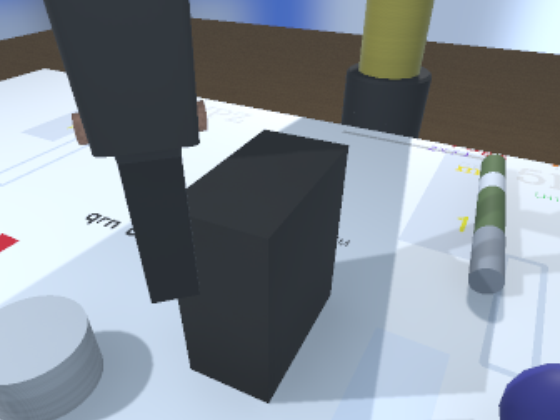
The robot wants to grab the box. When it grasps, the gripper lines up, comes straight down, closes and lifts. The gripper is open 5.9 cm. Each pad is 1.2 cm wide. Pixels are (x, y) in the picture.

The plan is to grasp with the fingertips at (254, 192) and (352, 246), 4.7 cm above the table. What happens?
It's held firmly, and lifts cleanly.
